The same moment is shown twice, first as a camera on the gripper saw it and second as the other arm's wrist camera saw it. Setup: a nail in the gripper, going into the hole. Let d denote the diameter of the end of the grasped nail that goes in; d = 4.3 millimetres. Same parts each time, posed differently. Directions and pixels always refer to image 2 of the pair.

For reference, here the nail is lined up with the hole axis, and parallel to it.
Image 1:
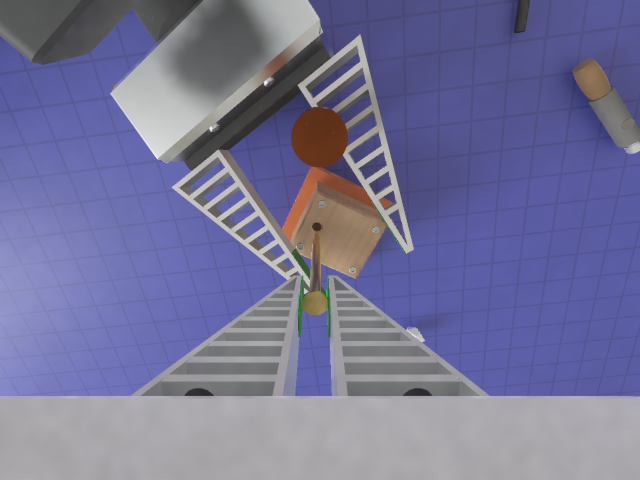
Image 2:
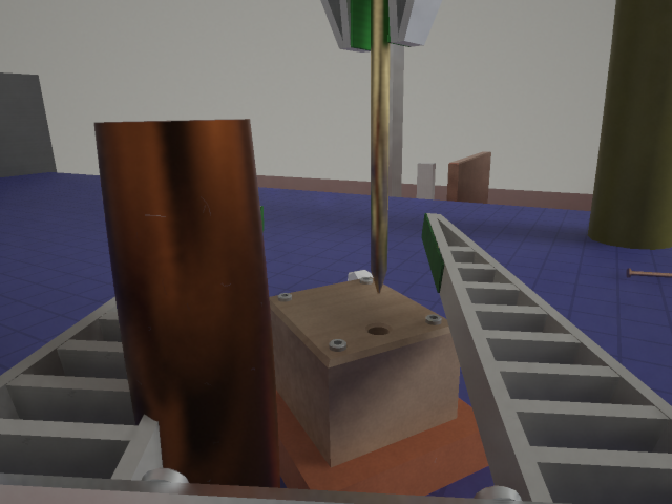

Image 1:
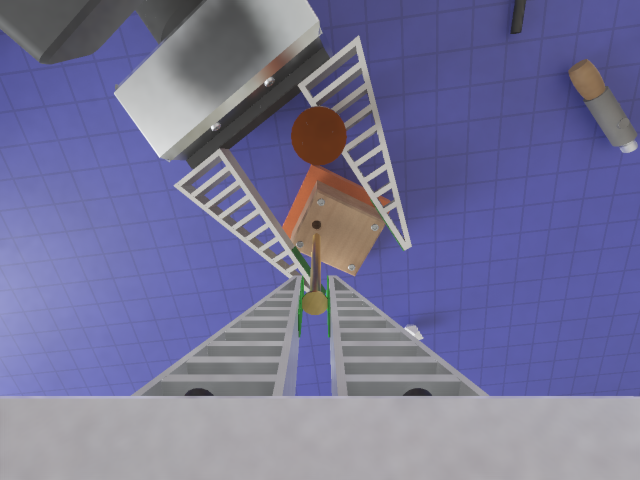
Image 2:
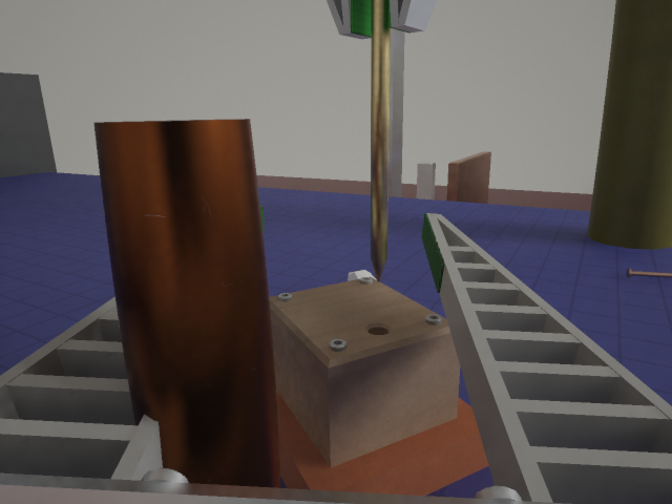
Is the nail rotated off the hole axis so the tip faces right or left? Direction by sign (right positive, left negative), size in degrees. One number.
0
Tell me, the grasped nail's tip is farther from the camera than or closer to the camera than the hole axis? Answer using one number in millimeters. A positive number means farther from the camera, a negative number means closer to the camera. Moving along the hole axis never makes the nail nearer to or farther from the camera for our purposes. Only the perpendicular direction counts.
0
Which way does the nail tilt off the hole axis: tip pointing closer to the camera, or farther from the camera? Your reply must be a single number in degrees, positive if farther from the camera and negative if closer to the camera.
0

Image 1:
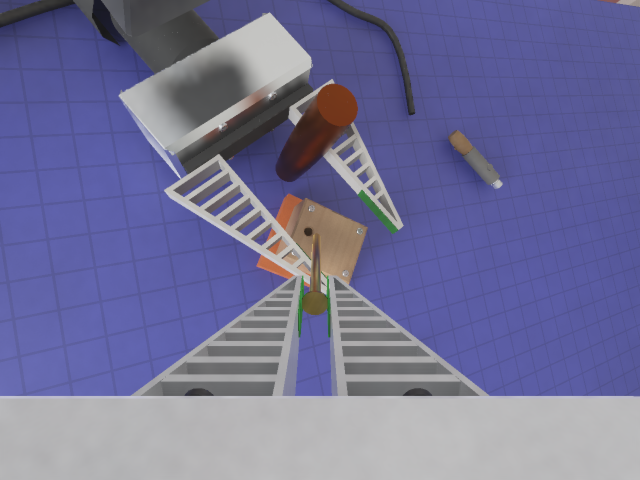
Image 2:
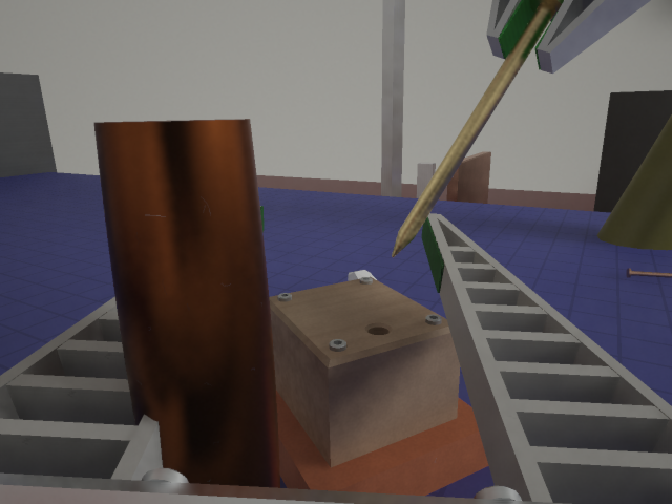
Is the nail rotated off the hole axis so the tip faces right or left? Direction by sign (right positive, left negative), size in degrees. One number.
-31
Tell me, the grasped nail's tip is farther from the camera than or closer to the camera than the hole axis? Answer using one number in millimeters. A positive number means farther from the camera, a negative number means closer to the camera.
2
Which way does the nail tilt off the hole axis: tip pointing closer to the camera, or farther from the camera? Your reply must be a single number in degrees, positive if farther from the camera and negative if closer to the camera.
-14
